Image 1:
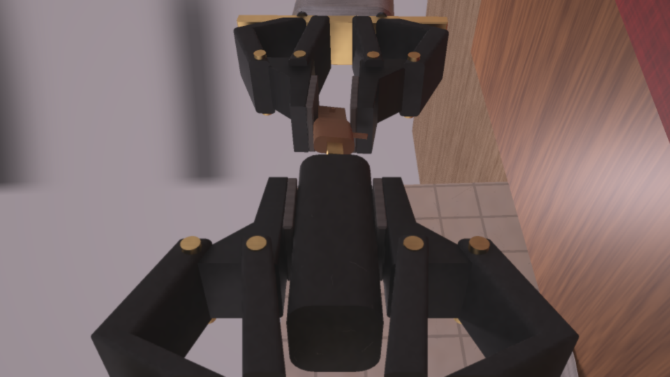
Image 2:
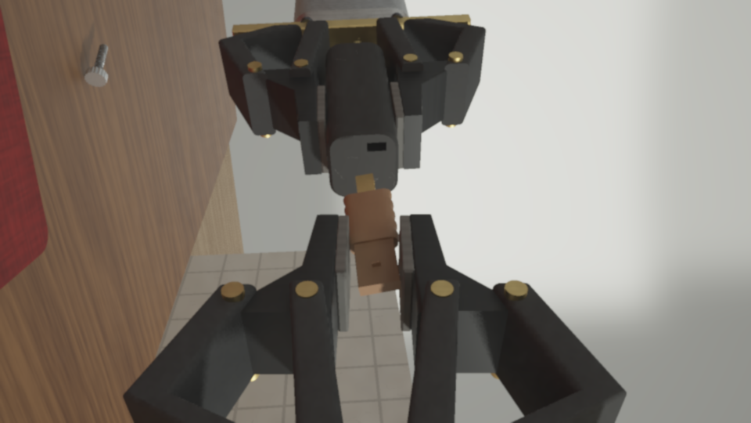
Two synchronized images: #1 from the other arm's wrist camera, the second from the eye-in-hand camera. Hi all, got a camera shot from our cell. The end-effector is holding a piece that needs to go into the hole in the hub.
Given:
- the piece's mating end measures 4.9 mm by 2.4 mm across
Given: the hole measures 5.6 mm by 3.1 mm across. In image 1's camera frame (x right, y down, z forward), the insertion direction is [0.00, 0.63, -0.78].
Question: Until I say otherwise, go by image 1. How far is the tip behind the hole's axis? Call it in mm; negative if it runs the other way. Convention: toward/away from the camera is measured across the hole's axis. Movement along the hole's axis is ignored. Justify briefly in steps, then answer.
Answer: Image 1: tip at (335, 156), hole at (321, 167)
Image 2: tip at (364, 177), hole at (376, 146)
Let g be the gap along the axis, d the offset away from image 1's camera, and s the offset to the right in image 1
s ≈ 4.1 mm
In image 1 it looks 3.3 mm out along the axis: 0.6 g - 0.8 d + 0.02 s = 3.3
In image 2 it looks 7.9 mm out along the axis: 0.59 g + 0.81 d - 0.05 s = 7.9
Solving: g = 9.5 mm, d = 3.1 mm
Answer: 3.1
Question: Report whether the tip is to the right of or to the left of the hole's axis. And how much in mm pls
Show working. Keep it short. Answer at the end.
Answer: Tip at (335, 156), hole at (321, 167)
Gap along the axis ≈ 9.6 mm
Pushed straight in, it lands at (335, 175)
Its miss has a component of 14.1 px to the right
Scale that way ≈ 3.39 px/mm
Offset = 14.1 / 3.39 = 4.2 mm
Answer: Right, 4.2 mm
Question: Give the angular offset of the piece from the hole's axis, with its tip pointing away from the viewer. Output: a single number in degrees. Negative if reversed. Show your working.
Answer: Tip at (335, 156)
30 mm back along its center line: (331, 118)
If it were straight, that would be at (335, 107)
The difference has a component of 10.3 px away from the viewer
At about 2.43 px/mm, that's 10.3 / 2.43 = 4.2 mm
Its tail end leans asin(4.2 / 30) = 8° that way, so its tip points toward the viewer
Answer: -8
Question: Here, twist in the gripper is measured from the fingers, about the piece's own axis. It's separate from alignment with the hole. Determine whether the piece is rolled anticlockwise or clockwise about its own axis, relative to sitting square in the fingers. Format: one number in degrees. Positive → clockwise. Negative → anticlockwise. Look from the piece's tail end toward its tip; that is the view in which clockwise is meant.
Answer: -7
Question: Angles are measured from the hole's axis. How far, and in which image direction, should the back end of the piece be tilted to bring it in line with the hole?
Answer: 2° to the right
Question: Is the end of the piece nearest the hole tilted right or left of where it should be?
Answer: right
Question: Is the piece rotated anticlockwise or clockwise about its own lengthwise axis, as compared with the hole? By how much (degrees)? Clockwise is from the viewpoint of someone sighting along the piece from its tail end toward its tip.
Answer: Anticlockwise, 7°
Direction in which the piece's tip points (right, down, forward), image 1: [0.04, 0.51, -0.86]
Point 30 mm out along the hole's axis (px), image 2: (385, 217)
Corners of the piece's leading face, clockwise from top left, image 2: (355, 176), (372, 172), (373, 178), (356, 181)
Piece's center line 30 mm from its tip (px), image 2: (377, 266)
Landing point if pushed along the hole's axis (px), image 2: (362, 156)
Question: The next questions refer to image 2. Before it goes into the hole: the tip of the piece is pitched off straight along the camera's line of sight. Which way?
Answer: Toward the lens
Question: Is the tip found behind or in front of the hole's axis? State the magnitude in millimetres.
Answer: Behind, 2.9 mm
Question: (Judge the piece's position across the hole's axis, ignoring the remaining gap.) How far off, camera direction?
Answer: 2.9 mm too far from the camera.
